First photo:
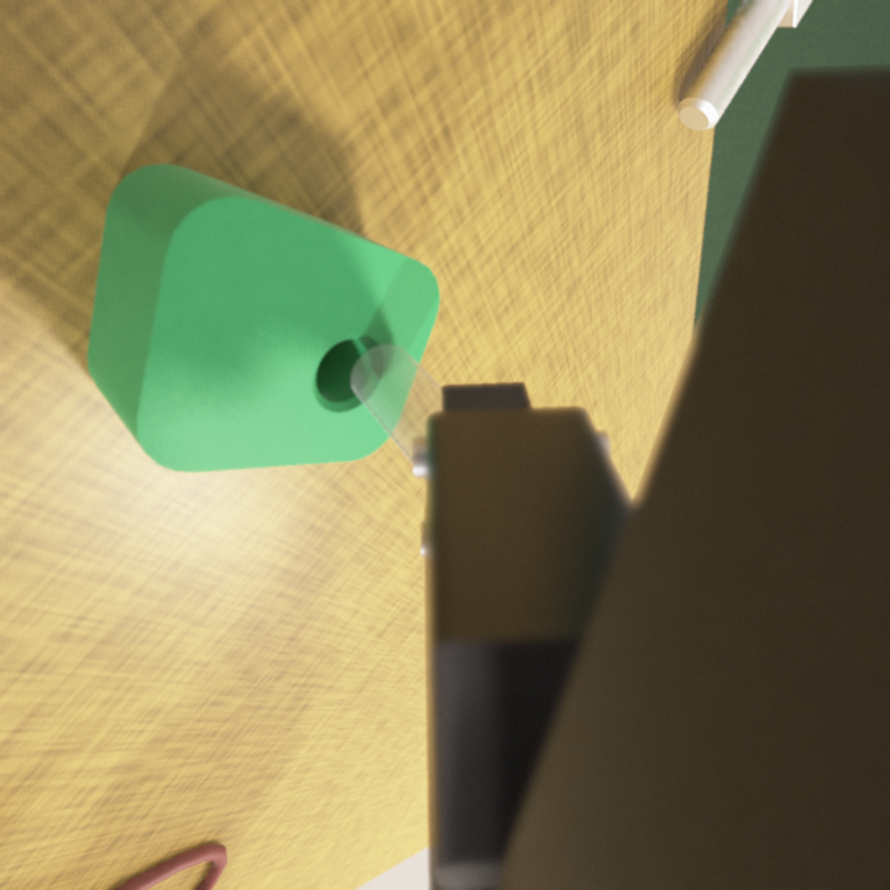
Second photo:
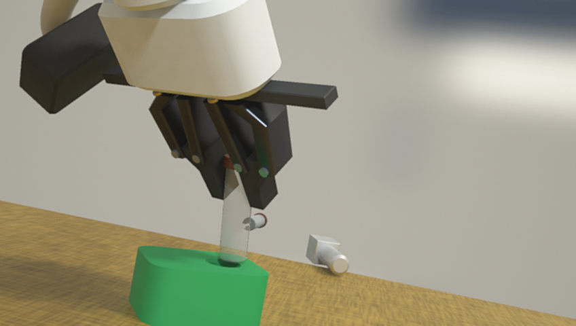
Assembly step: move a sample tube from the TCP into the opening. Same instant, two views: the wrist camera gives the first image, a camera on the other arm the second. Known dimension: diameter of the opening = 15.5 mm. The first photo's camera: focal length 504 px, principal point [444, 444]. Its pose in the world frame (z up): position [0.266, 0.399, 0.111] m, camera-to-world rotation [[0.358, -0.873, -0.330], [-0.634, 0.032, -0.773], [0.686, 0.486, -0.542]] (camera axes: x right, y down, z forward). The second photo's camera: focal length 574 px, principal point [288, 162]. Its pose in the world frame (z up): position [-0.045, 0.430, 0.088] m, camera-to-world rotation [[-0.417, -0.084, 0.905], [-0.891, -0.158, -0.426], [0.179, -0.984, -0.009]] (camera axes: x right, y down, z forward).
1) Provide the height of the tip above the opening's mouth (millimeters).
2.3
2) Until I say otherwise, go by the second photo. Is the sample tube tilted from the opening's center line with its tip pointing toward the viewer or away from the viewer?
Away
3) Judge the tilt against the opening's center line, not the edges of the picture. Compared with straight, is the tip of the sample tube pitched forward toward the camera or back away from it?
The tip is pitched back away from the camera.
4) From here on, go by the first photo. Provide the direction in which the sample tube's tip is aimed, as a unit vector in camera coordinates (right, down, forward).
[-0.54, -0.59, 0.60]
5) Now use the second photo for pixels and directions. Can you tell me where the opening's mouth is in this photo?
[223, 263]
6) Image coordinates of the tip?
[232, 258]
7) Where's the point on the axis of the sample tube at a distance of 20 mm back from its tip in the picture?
[236, 222]
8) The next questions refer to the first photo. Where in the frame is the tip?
[379, 370]
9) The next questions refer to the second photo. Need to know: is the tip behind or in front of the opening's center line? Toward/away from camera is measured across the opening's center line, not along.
Behind
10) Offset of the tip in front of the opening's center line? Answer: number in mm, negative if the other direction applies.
-4.4
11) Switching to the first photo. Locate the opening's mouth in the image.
[350, 374]
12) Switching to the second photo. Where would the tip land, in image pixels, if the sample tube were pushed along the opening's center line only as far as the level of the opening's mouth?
[231, 262]
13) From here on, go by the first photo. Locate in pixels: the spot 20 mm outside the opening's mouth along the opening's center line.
[408, 415]
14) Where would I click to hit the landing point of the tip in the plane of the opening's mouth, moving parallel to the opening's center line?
[372, 366]
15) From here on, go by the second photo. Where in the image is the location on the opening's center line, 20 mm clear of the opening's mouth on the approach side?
[229, 225]
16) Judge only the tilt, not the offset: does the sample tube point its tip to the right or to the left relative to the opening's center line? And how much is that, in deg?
5° right
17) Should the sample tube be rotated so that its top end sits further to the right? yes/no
yes
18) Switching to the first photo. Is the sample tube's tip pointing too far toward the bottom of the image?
No
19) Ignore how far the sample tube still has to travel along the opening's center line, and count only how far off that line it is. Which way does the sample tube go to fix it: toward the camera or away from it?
Toward the camera, 4.5 mm.
